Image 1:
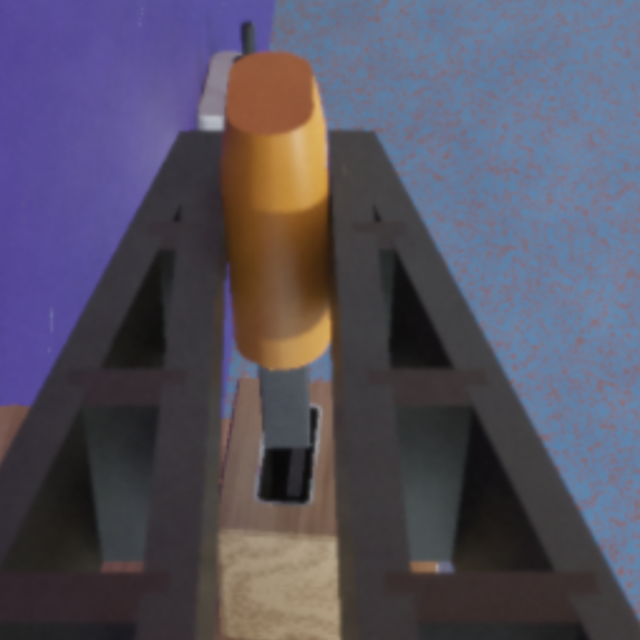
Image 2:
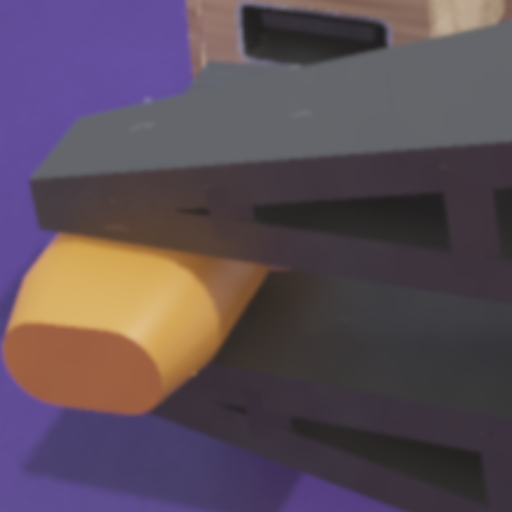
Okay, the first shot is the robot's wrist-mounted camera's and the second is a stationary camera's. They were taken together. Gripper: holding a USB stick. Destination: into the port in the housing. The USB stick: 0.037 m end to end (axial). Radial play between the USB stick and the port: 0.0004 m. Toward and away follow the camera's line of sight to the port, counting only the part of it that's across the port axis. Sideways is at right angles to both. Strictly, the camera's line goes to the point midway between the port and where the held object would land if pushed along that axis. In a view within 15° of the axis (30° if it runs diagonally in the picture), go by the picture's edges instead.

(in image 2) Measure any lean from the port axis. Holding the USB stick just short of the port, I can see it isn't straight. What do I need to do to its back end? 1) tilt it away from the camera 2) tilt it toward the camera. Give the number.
2
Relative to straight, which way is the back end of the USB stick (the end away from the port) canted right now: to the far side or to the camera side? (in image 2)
Far side
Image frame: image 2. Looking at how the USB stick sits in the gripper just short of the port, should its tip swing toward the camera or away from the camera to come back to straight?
Its tip should swing 1.6° away from the camera.
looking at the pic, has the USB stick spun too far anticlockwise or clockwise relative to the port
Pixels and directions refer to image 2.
anticlockwise
